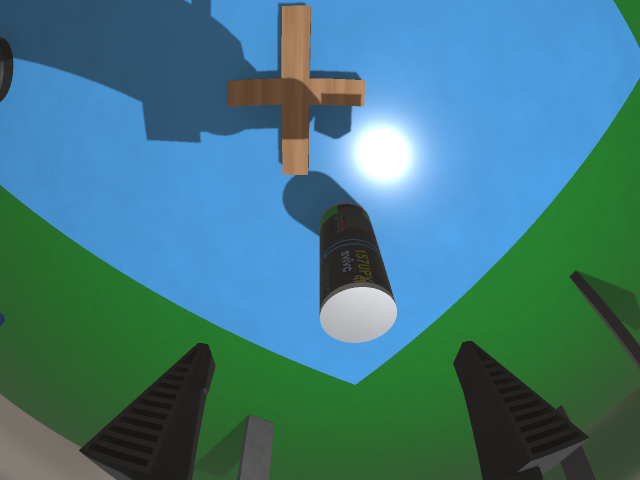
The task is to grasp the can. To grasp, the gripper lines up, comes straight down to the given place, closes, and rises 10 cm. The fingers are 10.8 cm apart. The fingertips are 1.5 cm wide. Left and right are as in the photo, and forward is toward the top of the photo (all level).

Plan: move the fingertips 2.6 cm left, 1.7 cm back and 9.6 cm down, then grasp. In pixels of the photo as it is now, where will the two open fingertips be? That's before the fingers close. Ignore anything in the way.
(217, 262) and (371, 264)

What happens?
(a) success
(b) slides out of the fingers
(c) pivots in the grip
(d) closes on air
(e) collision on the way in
e

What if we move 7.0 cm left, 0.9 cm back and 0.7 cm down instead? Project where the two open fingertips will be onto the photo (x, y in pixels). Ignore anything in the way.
(102, 341) and (300, 361)

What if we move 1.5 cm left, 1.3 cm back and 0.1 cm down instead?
(189, 368) and (420, 371)

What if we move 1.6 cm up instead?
(202, 384) and (467, 381)

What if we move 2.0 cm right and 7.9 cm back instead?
(276, 435) and (448, 426)
